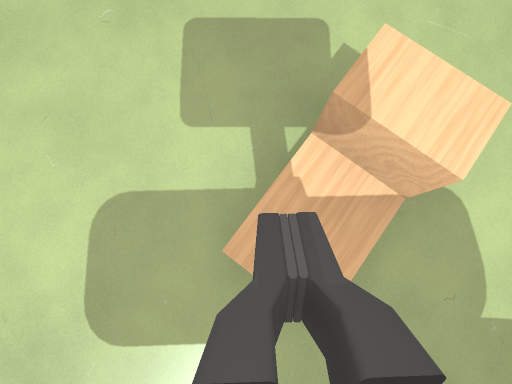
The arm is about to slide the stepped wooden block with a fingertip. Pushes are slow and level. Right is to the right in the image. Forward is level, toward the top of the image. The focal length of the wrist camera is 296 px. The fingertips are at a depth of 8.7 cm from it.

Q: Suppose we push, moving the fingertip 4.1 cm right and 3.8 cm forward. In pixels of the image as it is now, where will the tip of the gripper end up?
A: (411, 116)

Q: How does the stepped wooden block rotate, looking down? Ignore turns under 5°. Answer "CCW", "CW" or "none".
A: none
